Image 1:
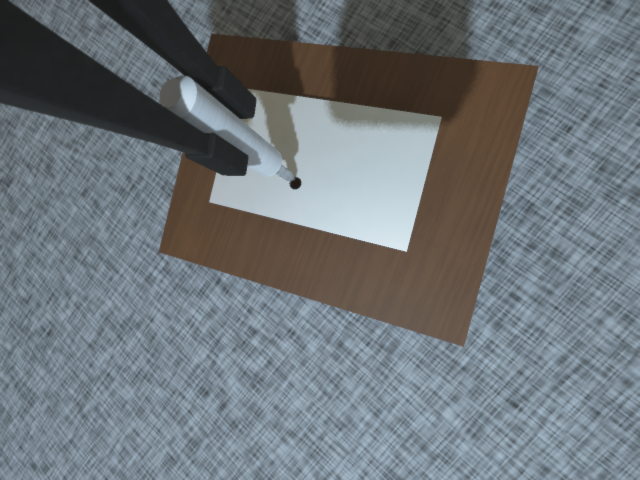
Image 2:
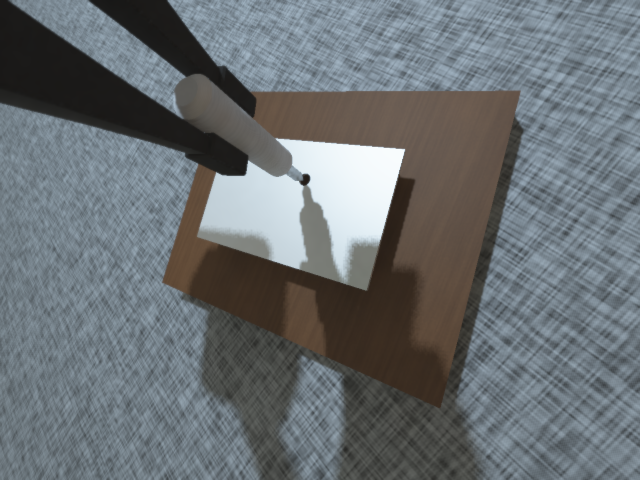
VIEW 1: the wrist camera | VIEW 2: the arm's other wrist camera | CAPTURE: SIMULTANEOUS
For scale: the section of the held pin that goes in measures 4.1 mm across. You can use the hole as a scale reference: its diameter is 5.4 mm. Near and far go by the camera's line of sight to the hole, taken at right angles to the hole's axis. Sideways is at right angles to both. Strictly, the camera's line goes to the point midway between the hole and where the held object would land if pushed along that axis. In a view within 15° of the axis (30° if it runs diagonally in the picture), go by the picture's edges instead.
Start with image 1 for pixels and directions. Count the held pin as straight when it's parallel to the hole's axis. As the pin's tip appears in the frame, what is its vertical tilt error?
Tip tilted down
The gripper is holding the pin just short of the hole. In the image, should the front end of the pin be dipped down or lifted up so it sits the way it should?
up
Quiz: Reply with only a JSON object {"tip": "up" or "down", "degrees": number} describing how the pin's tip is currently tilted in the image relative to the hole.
{"tip": "down", "degrees": 3.8}
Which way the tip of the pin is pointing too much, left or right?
It points too much to the right.
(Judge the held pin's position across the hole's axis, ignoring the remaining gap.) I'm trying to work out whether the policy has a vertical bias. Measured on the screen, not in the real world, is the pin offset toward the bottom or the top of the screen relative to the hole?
Top
